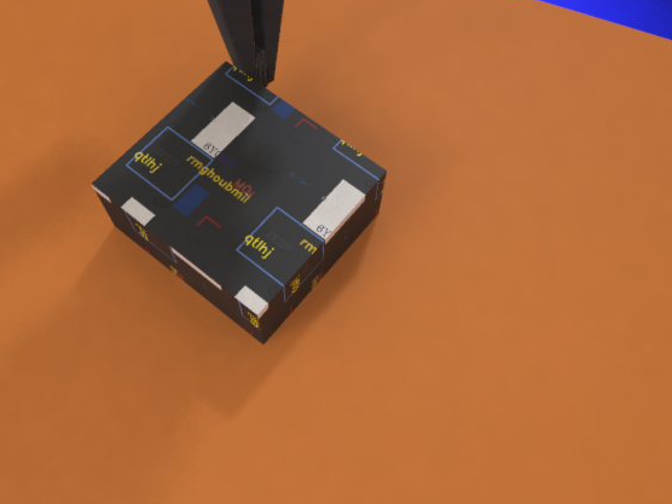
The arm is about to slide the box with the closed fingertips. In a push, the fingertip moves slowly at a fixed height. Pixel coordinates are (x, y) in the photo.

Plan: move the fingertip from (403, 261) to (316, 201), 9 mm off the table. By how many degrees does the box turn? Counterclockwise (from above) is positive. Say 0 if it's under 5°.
12
